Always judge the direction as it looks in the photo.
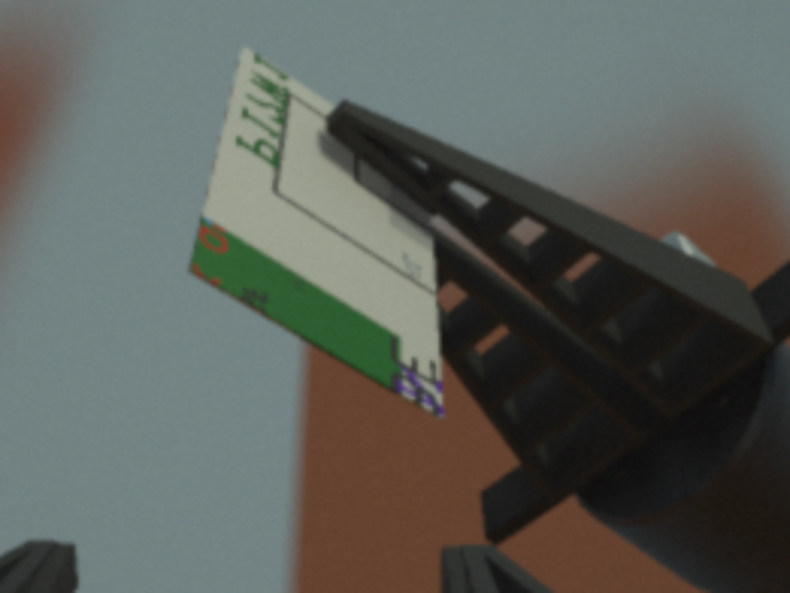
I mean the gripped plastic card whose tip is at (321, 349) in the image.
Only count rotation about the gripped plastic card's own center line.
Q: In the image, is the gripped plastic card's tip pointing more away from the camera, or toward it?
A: Toward
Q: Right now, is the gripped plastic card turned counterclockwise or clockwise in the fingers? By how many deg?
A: Counterclockwise, 5°
